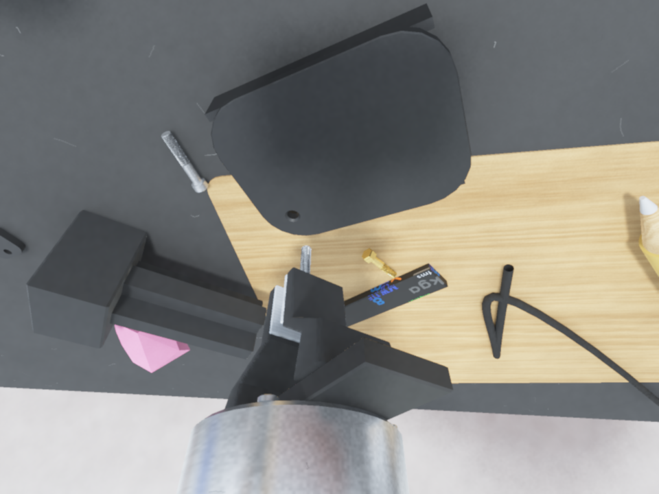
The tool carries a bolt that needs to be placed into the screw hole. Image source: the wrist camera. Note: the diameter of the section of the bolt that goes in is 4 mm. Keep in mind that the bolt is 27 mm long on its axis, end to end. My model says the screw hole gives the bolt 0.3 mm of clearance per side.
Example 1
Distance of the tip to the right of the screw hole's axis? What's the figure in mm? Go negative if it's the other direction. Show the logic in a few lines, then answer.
Tip at (306, 248), screw hole at (292, 216)
Gap along the axis ≈ 12.9 mm
Pushed straight in, it lands at (309, 226)
Its miss has a component of 17.6 px to the right
Scale that way ≈ 2.4 px/mm
Offset = 17.6 / 2.4 = 7.3 mm
So: 7.3
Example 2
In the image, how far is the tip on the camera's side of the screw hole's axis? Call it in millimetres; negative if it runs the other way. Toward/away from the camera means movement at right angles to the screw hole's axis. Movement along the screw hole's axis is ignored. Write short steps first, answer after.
Tip at (306, 248), screw hole at (292, 216)
Gap along the axis ≈ 12.9 mm
Pushed straight in, it lands at (309, 226)
Its miss has a component of 7.5 px further from the camera
Scale that way ≈ 1.72 px/mm
Offset = 7.5 / 1.72 = 4.4 mm
So: -4.4
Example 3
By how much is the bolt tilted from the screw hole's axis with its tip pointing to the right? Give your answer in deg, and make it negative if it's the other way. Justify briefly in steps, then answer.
Tip at (306, 248)
10 mm back along its center line: (305, 267)
If it were straight, that would be at (303, 268)
The difference has a component of 1.2 px to the right
At about 2.63 px/mm, that's 1.2 / 2.63 = 0.5 mm
Its back end leans asin(0.5 / 10) = 3° that way, so its tip points to the left
So: -3
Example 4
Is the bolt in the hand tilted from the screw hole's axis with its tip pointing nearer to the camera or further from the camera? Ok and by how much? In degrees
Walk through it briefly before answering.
If it were straight, the bolt would be seen about 48° from end-on
It's seen about 47° from end-on
Its back end leans 48 - 47 = 1° nearer to the camera, so its tip points further from the camera
So: 1° further
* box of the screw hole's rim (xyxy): [287, 211, 298, 220]
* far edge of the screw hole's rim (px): (292, 220)
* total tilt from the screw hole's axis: 3°
